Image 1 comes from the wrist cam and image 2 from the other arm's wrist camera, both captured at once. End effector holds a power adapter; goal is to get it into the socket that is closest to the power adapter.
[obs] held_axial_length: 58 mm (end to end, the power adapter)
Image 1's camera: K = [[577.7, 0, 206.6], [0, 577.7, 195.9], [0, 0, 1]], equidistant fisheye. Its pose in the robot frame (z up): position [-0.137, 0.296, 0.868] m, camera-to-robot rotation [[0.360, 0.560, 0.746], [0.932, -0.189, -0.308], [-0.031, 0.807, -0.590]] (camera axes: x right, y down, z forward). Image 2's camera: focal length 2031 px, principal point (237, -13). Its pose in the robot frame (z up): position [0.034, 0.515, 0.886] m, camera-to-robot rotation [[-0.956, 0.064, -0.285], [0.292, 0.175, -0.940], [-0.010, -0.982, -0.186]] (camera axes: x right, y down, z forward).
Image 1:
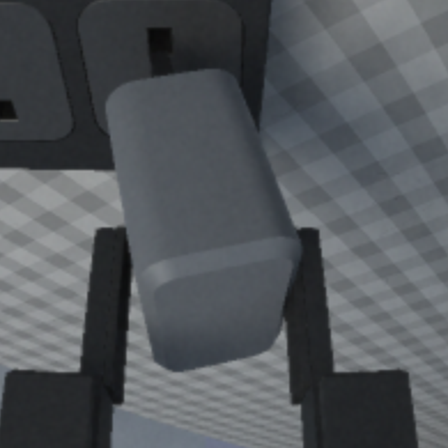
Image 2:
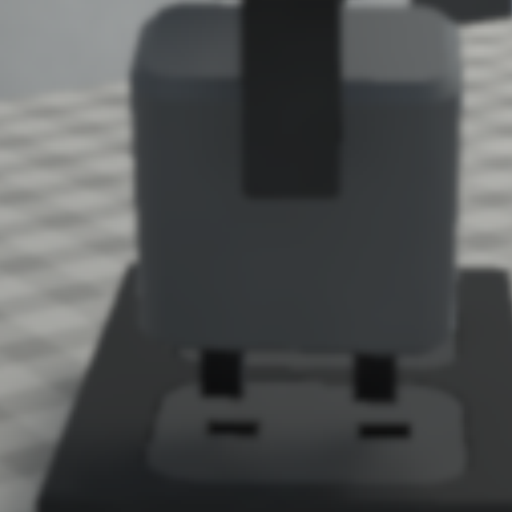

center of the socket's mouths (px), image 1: (162, 78)
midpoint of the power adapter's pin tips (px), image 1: (161, 98)
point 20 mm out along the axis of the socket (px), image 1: (155, 141)
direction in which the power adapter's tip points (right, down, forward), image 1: [-0.23, -0.78, 0.58]
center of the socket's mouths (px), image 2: (308, 429)
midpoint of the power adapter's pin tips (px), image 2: (298, 394)
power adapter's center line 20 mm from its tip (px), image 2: (298, 278)
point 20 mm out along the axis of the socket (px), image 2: (307, 297)
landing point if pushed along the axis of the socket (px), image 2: (298, 429)
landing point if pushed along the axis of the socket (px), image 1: (163, 82)

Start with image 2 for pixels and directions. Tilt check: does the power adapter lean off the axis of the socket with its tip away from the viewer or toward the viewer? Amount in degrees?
15 degrees away

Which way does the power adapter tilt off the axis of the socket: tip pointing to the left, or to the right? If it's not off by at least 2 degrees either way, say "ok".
ok

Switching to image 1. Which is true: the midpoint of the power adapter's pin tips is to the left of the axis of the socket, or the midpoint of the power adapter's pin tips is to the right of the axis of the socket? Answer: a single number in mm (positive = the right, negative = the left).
0.2

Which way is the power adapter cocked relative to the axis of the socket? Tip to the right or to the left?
left

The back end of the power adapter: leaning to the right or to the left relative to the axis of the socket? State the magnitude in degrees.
15 degrees right
